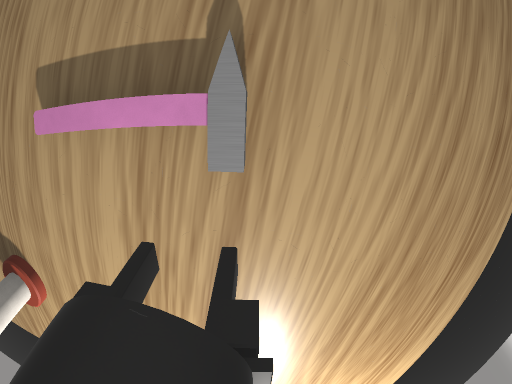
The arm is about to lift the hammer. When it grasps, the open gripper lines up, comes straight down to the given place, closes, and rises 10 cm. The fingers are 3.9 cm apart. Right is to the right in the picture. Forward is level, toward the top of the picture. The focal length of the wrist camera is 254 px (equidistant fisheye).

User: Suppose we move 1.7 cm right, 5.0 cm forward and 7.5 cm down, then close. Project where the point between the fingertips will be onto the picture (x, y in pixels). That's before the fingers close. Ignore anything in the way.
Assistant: [228, 146]

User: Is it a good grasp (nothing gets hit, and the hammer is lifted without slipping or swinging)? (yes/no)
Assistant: yes

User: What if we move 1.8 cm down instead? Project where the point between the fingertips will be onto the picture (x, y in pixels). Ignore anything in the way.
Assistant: [195, 242]

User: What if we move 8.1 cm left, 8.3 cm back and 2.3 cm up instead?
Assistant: [103, 349]
